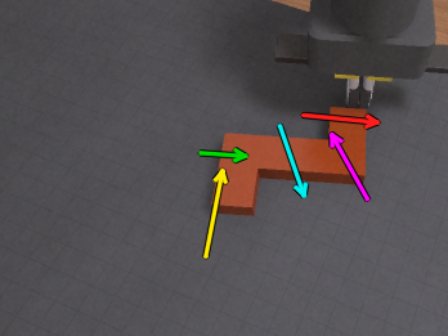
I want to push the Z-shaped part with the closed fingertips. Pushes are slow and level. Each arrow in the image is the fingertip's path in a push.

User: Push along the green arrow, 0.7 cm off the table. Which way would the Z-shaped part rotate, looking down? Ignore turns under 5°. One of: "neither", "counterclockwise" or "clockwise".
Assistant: neither
